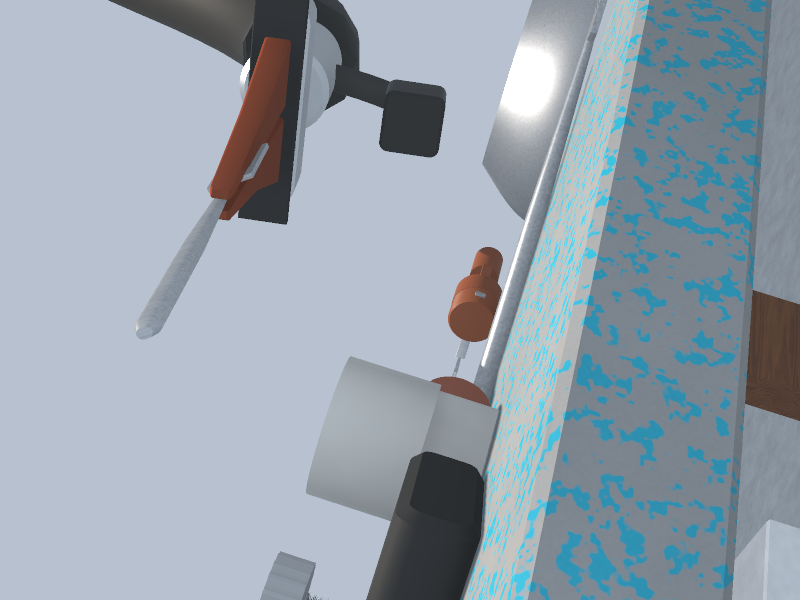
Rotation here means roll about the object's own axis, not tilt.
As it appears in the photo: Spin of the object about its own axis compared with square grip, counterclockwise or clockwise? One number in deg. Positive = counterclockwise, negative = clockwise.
28
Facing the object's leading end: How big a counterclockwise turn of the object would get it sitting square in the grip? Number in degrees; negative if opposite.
-28
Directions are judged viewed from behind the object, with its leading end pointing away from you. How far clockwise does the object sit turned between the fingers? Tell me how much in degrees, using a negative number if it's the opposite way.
28
